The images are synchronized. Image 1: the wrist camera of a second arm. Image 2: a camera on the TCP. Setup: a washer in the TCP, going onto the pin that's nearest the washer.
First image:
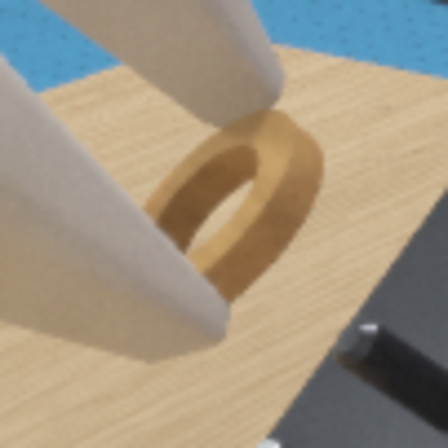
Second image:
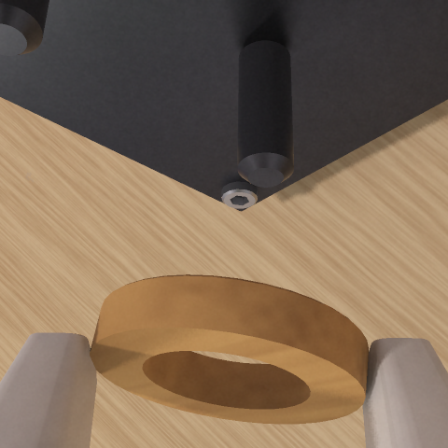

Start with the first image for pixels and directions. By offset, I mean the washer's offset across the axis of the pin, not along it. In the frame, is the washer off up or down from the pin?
up

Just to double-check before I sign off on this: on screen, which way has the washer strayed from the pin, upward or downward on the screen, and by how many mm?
Upward, 2.9 mm

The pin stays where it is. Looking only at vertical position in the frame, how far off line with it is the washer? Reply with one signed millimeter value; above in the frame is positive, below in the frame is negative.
+2.9 mm

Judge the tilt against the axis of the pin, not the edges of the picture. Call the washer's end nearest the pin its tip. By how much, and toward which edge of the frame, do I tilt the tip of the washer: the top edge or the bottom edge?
6° toward the top edge

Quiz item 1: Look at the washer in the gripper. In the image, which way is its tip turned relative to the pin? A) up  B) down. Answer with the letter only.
B

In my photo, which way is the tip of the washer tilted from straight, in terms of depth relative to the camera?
Toward the camera

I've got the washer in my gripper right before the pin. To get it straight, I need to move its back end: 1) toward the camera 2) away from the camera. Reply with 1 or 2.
1

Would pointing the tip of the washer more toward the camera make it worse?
Yes

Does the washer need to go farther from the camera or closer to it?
Closer to the camera, by 2.4 mm.
